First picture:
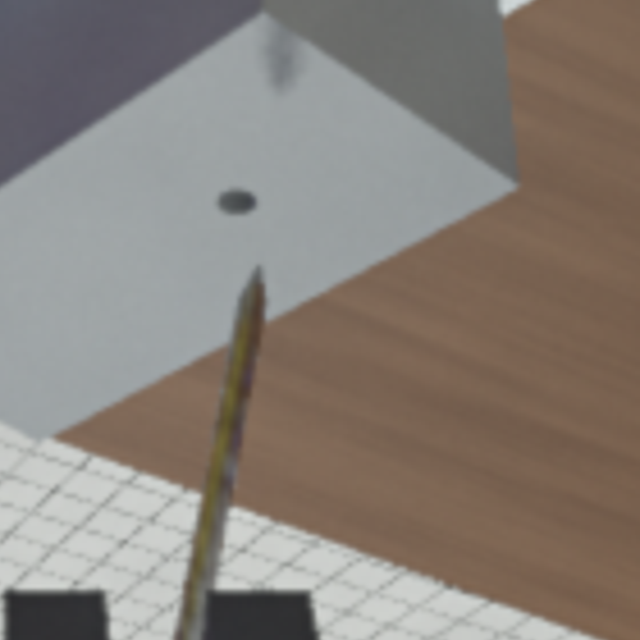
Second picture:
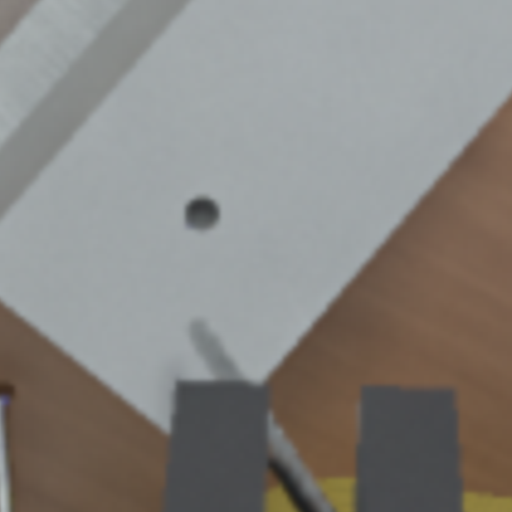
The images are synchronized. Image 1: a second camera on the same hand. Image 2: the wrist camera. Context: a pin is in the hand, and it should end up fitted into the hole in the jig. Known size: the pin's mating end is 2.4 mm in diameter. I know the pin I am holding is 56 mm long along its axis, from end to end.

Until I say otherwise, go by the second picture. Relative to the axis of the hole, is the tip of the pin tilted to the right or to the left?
left
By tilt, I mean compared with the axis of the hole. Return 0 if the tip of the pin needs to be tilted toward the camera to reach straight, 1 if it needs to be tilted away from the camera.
0
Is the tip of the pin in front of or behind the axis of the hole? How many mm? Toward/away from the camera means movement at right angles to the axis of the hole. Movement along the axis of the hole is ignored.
6.0 mm behind
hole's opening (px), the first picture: (237, 202)
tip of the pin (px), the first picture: (259, 265)
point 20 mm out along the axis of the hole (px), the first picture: (234, 399)
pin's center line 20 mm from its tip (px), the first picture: (218, 487)
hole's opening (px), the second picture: (201, 214)
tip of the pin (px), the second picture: (192, 320)
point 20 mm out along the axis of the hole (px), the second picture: (213, 289)
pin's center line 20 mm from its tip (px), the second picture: (237, 391)
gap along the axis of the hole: 11.0 mm
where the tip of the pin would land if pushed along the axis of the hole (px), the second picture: (186, 276)
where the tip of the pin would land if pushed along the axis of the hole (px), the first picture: (259, 159)
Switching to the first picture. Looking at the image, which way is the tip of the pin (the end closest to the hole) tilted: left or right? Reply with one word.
right
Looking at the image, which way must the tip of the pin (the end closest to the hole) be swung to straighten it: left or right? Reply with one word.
left
